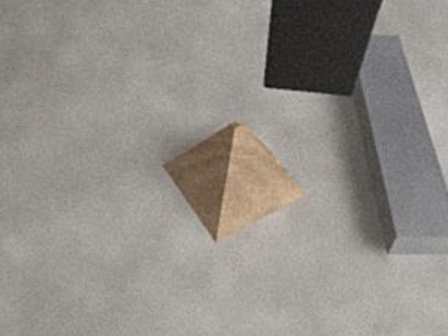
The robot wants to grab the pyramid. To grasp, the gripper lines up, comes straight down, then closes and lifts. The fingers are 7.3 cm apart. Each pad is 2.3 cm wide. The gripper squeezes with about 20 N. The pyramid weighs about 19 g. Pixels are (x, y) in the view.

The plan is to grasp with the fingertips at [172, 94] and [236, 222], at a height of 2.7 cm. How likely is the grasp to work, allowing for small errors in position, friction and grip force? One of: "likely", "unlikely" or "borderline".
borderline
